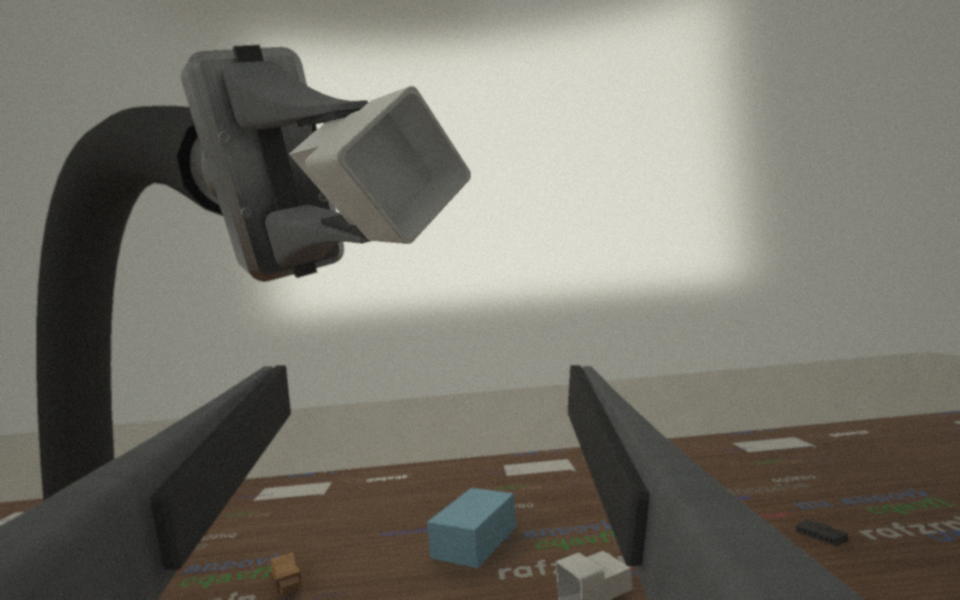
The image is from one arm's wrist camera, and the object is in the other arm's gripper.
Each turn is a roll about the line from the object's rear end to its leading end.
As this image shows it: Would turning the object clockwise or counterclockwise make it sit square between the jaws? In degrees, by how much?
clockwise, 29°
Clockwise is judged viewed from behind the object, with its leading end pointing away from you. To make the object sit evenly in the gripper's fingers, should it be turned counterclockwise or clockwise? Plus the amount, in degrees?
counterclockwise, 29°
